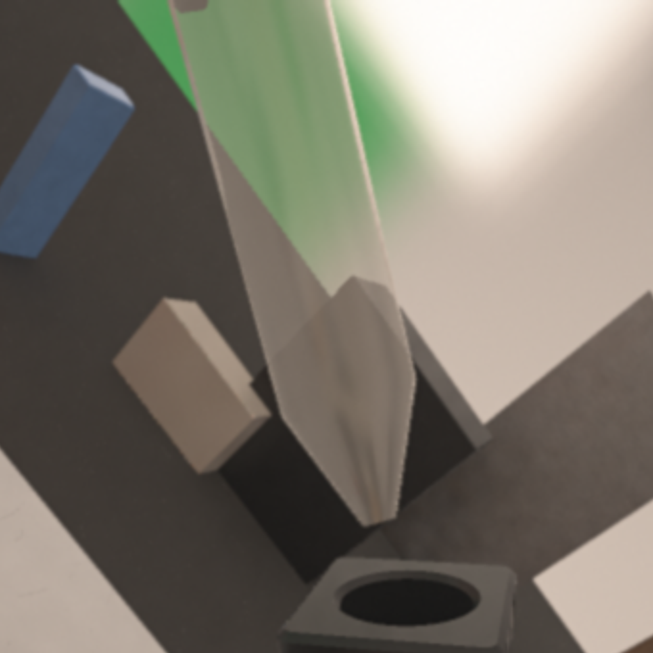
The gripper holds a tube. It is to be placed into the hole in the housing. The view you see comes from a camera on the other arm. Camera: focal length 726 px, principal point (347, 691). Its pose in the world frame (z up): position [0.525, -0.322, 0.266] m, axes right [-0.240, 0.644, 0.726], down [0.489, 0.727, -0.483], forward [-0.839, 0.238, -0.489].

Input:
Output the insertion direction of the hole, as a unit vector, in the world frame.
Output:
[0.00, 0.77, -0.64]
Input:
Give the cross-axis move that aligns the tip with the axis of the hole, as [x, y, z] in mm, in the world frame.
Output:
[0.5, 2.6, 3.2]
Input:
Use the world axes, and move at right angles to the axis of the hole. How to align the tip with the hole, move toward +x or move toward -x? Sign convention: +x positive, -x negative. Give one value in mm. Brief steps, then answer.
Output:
Move to the right ≈ 4.0 mm, along [-0.19, 0.63, 0.76]
Move away from the viewer ≈ -1.3 mm, along [-0.98, -0.12, -0.14]
x: 4.0 × -0.19 + -1.3 × -0.98 = 0.5 mm
So: 0.5
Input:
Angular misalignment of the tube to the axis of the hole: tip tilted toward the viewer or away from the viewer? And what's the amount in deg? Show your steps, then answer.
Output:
If it were straight, the tube would be seen about 73° from end-on
It's seen about 87° from end-on
Its tail end leans 87 - 73 = 14° away from the viewer, so its tip points toward the viewer
So: Toward, 14°
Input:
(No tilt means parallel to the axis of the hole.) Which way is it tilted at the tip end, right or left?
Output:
right
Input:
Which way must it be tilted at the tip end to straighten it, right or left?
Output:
left
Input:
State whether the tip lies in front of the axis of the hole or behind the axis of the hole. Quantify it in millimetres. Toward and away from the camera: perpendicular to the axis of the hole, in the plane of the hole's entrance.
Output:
Behind, 1.3 mm
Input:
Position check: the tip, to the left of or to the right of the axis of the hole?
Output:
Left
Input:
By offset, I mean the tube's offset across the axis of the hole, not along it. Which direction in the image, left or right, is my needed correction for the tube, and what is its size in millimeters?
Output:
Right, 4.0 mm
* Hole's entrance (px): (406, 595)
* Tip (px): (379, 521)
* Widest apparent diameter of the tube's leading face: 33 px
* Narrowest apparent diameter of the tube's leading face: 2 px
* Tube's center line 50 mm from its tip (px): (282, 136)
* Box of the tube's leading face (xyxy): [363, 516, 395, 525]
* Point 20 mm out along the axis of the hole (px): (407, 460)
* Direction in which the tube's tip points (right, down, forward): [0.26, 0.93, 0.25]
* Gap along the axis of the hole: 11.2 mm
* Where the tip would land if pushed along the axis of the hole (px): (380, 592)
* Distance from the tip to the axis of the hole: 4.2 mm
